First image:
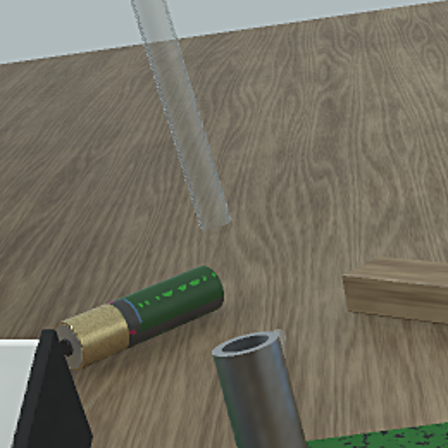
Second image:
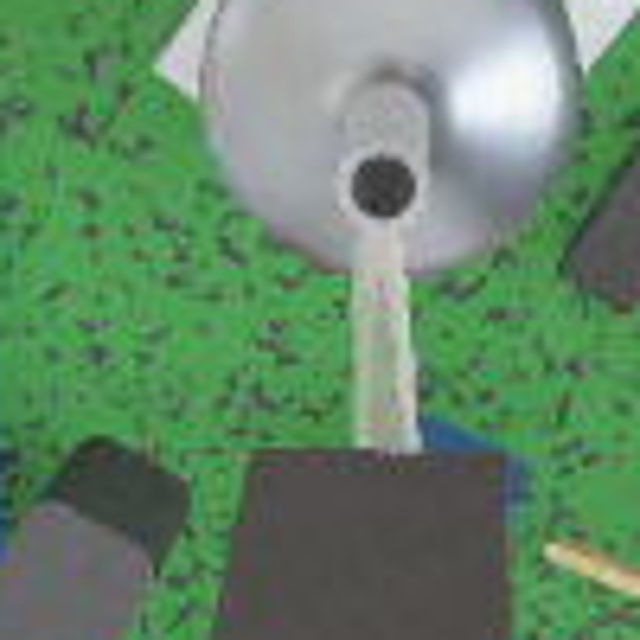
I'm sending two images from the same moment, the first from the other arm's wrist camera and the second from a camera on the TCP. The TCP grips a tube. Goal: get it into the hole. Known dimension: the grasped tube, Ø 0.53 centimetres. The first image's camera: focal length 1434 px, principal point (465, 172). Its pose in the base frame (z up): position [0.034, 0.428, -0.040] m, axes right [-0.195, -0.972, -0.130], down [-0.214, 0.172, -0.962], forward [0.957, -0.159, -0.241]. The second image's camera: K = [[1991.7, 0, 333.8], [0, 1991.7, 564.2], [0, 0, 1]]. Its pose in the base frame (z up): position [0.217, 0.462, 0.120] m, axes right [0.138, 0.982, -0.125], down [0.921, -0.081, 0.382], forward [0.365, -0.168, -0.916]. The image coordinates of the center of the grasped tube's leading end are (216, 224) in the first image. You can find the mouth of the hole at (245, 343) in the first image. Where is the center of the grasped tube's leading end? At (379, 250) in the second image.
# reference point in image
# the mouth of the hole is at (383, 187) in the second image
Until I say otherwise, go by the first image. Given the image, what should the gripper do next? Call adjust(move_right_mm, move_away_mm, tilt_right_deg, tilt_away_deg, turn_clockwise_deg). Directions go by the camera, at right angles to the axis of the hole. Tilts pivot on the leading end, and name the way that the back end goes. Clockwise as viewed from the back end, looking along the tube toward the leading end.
adjust(-0.3, -1.4, 2, 3, 0)
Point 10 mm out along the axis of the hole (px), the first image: (230, 287)
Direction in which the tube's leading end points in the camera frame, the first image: [0.24, 0.94, 0.24]
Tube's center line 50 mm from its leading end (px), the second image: (384, 384)
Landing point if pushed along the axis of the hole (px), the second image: (382, 199)
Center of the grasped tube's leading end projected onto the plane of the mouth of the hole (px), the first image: (246, 341)
